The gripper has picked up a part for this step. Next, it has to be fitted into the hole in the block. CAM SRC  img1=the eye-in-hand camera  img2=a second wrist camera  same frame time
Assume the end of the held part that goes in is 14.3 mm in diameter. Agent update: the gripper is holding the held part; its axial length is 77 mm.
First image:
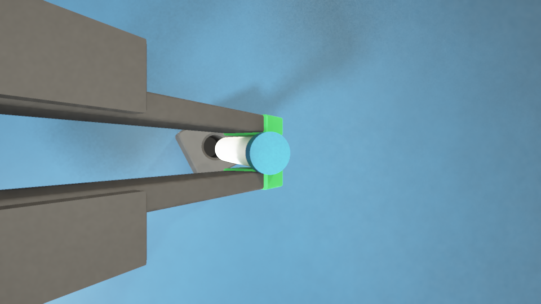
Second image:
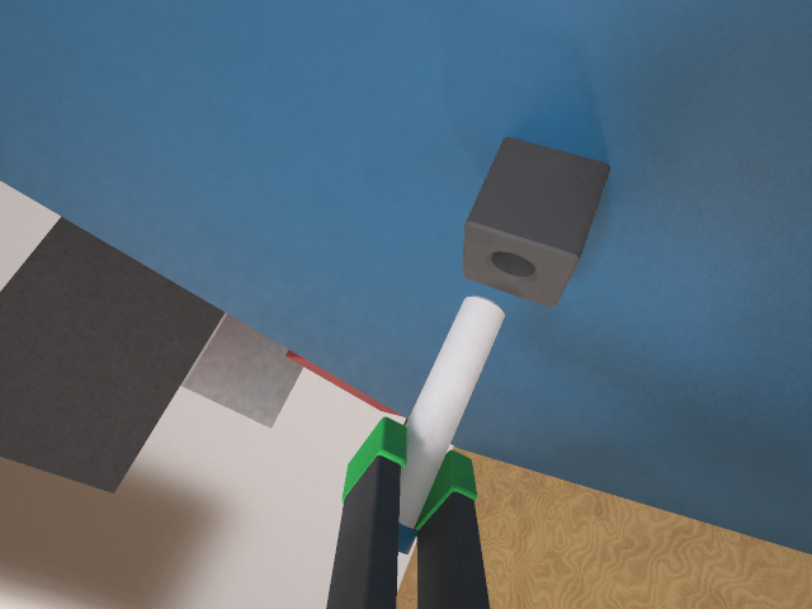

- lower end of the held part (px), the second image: [485, 305]
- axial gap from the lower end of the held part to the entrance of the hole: 15.0 mm
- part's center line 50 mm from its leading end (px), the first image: [250, 151]
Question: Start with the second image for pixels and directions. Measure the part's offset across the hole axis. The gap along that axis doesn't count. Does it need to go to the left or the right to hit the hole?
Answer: right
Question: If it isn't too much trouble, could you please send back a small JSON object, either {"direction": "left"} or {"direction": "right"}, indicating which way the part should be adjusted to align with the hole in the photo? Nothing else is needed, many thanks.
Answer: {"direction": "right"}
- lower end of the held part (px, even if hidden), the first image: [226, 149]
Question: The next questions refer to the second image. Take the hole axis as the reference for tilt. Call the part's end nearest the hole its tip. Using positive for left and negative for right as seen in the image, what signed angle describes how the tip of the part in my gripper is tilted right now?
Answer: -2°
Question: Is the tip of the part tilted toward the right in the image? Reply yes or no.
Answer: yes
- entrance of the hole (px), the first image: [215, 146]
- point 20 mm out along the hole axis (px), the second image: [490, 319]
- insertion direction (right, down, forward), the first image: [-0.34, 0.00, 0.94]
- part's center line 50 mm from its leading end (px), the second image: [421, 448]
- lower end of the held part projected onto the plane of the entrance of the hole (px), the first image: [221, 149]
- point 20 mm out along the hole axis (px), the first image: [221, 145]
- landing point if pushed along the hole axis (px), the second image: [500, 268]
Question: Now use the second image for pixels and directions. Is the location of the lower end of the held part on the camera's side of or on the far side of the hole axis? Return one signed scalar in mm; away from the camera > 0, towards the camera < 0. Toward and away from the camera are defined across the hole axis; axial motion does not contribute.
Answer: +3.0
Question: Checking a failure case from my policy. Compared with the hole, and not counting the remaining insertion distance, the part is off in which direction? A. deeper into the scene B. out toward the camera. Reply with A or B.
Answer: A
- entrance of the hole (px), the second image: [511, 267]
